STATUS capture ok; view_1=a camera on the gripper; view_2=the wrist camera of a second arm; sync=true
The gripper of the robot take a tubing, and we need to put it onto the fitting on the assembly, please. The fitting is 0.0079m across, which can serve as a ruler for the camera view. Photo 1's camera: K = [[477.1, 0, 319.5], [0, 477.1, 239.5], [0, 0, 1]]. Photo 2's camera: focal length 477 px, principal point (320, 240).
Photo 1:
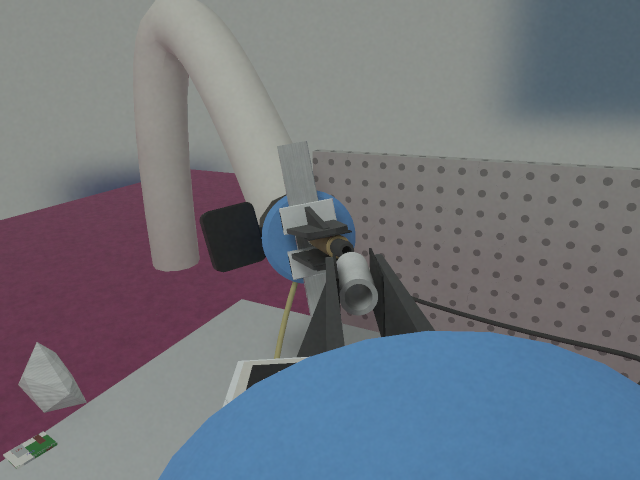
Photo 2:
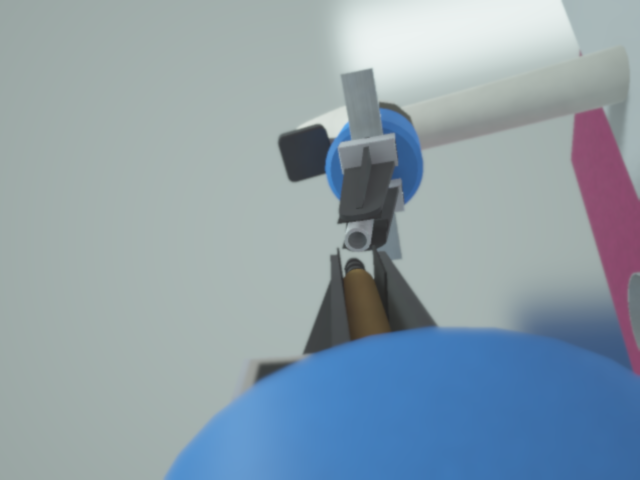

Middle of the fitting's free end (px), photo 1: (346, 250)
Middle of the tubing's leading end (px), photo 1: (351, 267)
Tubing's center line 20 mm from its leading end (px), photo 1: (355, 285)
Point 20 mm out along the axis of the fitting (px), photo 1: (356, 254)
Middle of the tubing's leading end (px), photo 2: (357, 240)
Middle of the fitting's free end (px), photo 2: (353, 264)
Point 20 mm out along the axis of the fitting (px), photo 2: (350, 251)
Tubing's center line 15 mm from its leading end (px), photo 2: (360, 227)
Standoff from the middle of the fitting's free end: 2.48 cm
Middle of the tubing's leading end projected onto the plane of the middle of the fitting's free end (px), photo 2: (362, 256)
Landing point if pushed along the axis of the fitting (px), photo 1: (340, 260)
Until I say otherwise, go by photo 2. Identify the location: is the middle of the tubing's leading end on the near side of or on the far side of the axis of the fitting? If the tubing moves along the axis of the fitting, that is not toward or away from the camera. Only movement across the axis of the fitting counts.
Near side
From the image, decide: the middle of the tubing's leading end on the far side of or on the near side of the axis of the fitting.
Near side
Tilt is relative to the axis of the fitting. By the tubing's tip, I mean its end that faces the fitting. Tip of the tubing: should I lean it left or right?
Right.
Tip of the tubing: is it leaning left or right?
Left.
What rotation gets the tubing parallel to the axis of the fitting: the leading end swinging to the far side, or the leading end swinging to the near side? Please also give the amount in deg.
6° to the near side
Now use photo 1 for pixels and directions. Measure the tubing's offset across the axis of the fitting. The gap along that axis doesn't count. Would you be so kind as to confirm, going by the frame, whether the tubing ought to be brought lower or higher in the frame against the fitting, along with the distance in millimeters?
Higher, 4.0 mm
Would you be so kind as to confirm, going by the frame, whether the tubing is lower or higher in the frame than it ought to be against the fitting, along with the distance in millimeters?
Lower, 4.0 mm
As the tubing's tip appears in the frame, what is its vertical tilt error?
Tip tilted up
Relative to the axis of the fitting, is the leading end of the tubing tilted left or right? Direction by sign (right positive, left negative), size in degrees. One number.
+6
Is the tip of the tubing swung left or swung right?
It's swung right.
